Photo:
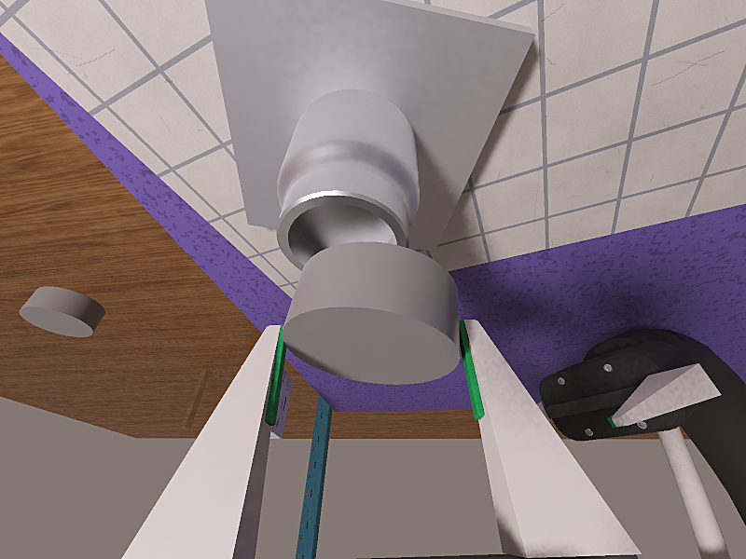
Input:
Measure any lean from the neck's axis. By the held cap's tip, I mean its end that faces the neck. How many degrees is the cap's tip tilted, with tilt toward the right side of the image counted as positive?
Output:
5°
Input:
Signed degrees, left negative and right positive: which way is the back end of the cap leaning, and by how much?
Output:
-5°
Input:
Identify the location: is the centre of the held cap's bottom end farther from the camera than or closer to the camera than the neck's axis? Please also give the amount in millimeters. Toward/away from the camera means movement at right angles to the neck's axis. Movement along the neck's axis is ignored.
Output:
farther, 0.2 mm
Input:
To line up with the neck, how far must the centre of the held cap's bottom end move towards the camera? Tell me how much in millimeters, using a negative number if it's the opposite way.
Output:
0.2
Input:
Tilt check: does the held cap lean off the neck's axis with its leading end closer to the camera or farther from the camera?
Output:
closer
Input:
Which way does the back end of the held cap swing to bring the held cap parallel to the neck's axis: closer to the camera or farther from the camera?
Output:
closer
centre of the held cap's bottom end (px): [377, 294]
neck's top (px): [342, 246]
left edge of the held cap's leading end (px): [301, 282]
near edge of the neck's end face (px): [343, 195]
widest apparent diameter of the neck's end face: 129 px
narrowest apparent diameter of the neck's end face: 88 px
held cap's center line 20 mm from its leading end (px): [370, 344]
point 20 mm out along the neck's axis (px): [337, 286]
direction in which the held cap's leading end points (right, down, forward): [0.13, -0.80, 0.58]
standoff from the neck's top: 22.2 mm
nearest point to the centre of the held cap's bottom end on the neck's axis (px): [336, 290]
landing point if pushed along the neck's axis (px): [379, 250]
